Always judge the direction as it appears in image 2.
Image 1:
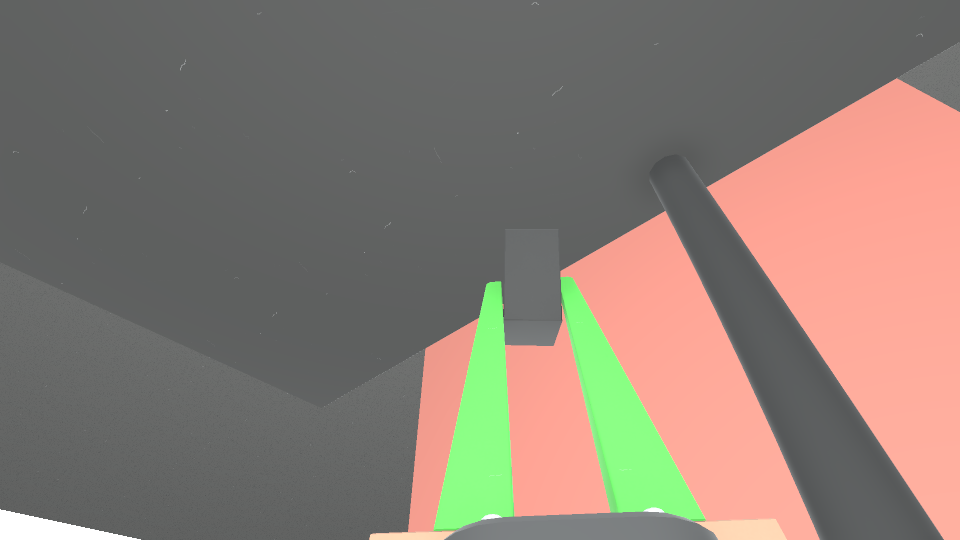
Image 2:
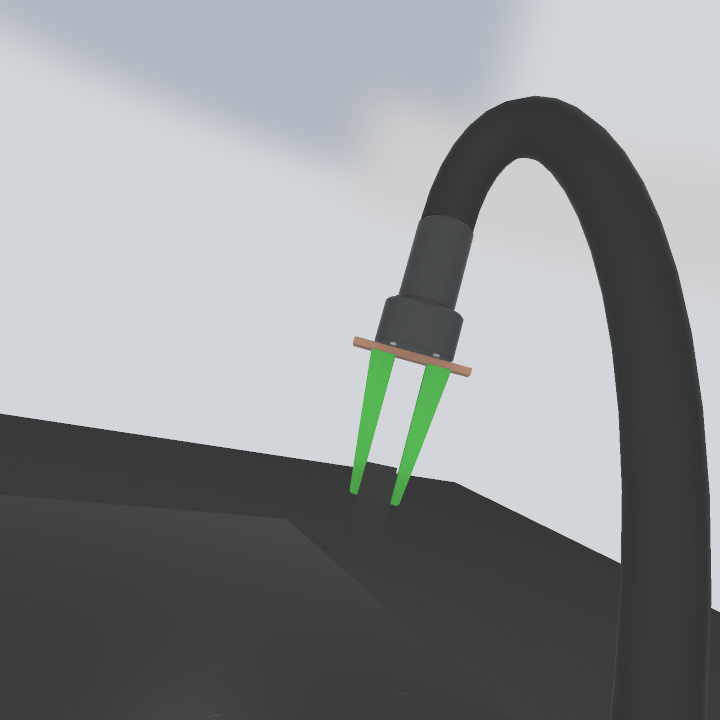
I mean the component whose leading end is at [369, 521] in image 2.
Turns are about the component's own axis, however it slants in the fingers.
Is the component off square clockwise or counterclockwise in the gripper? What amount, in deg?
counterclockwise, 5 degrees

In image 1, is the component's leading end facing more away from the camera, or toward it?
away
